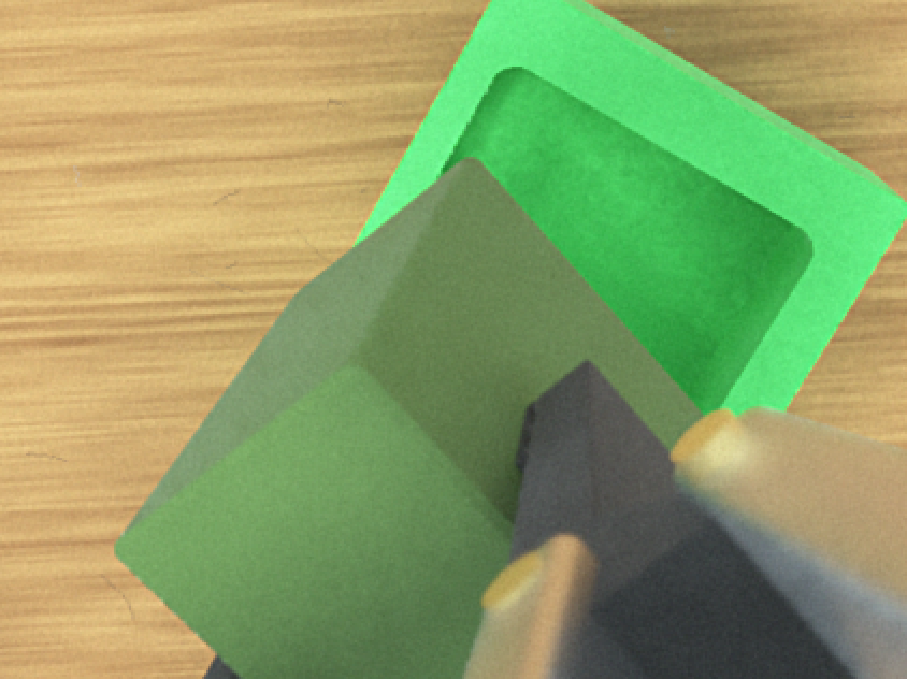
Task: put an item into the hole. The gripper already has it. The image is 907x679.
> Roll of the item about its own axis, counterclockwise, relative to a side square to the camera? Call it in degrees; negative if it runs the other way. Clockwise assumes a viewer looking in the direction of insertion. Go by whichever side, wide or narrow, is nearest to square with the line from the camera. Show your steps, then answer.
Across its leading end, its midline runs from x=384, y=230 to x=631, y=500
Square to the camera, that would run from x=331, y=308 to x=689, y=430
So it's rolled about 32° clockwise
So: -32
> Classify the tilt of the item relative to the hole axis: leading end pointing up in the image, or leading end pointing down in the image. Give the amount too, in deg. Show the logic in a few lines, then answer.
Leading end at x=511, y=369
50 mm back along its center line: x=426, y=613
If it were straight, that would be at x=480, y=527
The difference has a component of 90.2 px down in the image
At about 10.58 px/mm, that's 90.2 / 10.58 = 8.5 mm
Its back end leans asin(8.5 / 50) = 10° that way, so its leading end points up in the image
So: 10° up
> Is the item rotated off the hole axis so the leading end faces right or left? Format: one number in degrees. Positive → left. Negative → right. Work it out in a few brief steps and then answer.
Leading end at x=511, y=369
50 mm back along its center line: x=426, y=613
If it were straight, that would be at x=480, y=527
The difference has a component of 56.9 px left
At about 11.32 px/mm, that's 56.9 / 11.32 = 5.0 mm
Its back end leans asin(5.0 / 50) = 6° that way, so its leading end points right
So: -6
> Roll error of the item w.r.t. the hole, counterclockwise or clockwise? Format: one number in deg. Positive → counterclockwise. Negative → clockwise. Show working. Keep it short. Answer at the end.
Across its leading end, its midline runs from x=384, y=230 to x=631, y=500
Matched to the hole, that would run from x=344, y=277 to x=673, y=459
So it's rolled about 20° clockwise
So: -20
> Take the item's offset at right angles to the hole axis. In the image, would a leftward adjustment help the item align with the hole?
No
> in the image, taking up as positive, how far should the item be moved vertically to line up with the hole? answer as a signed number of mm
+6.8 mm
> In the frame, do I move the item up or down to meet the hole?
up
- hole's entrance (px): x=604, y=254
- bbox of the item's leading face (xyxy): [299, 159, 720, 559]
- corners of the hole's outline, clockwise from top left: x=505, y=56, x=823, y=241, x=698, y=442, x=385, y=267
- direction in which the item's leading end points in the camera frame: [0.08, -0.37, 0.93]
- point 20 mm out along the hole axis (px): x=605, y=286
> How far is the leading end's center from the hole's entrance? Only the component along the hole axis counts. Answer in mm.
Unclear from nearly end-on: about 27 to 50 mm. A side view would settle it.
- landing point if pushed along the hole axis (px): x=524, y=302
